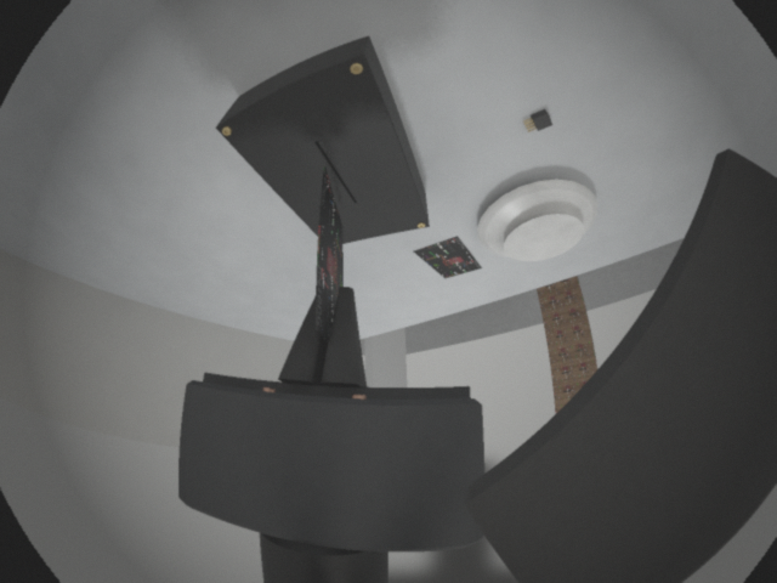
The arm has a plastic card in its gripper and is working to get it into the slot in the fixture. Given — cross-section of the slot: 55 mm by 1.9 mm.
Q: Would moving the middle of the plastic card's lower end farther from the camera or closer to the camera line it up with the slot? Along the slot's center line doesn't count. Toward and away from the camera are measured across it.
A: closer
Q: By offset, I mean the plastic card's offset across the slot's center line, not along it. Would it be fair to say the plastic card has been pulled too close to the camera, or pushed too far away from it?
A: pushed
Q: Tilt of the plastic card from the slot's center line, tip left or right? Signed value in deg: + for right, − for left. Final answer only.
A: -4
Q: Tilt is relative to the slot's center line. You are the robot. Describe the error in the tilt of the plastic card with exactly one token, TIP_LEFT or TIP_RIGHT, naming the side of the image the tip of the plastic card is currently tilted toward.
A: TIP_LEFT
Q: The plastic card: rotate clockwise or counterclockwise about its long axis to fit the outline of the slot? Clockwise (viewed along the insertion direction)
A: counterclockwise
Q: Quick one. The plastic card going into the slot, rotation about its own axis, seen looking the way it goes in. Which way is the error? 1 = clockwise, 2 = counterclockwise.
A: 1
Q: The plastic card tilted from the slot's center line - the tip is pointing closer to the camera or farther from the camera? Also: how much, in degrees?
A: 2 deg farther
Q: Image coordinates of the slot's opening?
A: (337, 174)
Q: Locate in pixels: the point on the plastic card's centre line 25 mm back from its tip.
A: (333, 234)
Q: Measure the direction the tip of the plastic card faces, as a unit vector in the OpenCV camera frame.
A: [-0.11, -0.92, 0.38]
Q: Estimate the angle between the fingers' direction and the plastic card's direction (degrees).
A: 8
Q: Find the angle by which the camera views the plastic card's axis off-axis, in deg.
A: 47
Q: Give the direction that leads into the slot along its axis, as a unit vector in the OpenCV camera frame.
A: [-0.04, -0.93, 0.37]
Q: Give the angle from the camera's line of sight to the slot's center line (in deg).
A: 43
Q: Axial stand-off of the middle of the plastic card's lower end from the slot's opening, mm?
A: 13.7 mm
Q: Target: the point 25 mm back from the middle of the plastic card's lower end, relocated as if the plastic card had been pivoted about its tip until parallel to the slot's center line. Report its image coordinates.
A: (330, 235)
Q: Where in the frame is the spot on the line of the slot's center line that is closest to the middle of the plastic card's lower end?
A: (335, 191)
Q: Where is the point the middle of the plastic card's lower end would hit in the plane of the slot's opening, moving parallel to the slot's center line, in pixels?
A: (336, 184)
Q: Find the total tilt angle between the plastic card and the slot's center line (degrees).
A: 4
